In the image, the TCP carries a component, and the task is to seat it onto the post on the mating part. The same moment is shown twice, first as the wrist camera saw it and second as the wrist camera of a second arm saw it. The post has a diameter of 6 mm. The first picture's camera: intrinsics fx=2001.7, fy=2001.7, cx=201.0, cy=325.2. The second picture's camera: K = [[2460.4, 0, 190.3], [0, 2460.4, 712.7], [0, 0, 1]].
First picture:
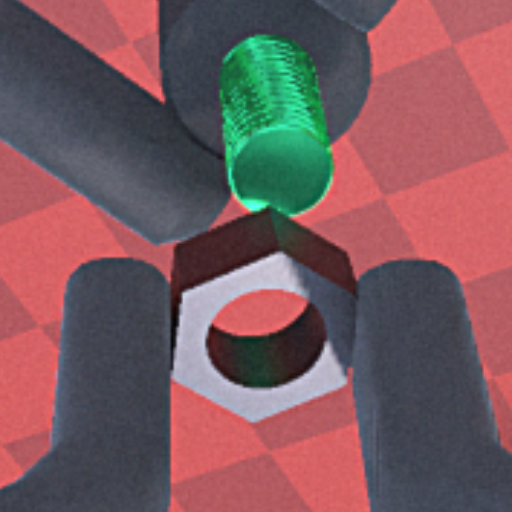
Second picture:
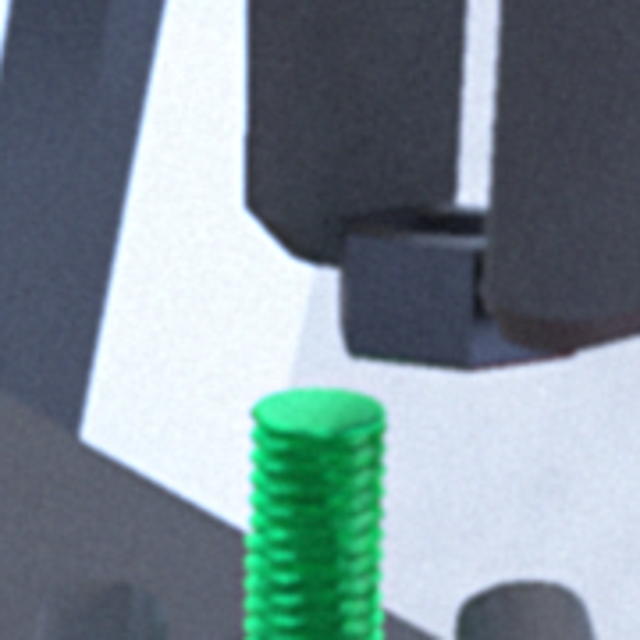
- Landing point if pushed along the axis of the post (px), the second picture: [453, 388]
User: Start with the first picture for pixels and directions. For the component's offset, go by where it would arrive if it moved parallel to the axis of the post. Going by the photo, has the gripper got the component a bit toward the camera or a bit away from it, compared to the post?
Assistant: A bit away from the camera, 5.9 mm.
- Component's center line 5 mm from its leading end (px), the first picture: [266, 338]
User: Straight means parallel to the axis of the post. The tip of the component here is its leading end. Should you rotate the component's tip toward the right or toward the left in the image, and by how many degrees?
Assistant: Toward the right, 3.4°
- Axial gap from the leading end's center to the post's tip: 1.9 mm
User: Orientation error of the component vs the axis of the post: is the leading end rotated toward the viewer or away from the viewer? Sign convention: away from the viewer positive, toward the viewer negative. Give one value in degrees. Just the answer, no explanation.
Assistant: -3.1
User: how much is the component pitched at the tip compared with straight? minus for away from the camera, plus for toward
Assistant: +3.1°
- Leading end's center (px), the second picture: [455, 346]
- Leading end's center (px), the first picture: [254, 287]
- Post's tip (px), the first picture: [281, 173]
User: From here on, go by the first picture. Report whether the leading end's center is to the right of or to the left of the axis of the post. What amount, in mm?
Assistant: 2.3 mm left
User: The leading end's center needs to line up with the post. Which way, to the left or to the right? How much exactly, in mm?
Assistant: 2.3 mm right
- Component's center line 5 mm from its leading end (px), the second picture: [459, 226]
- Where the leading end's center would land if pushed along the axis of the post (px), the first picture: [252, 270]
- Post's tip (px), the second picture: [318, 406]
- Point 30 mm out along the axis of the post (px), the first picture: [330, 503]
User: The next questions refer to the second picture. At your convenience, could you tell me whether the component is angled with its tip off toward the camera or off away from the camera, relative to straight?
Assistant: Toward
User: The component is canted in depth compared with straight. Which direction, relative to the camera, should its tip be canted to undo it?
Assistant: Away from the camera
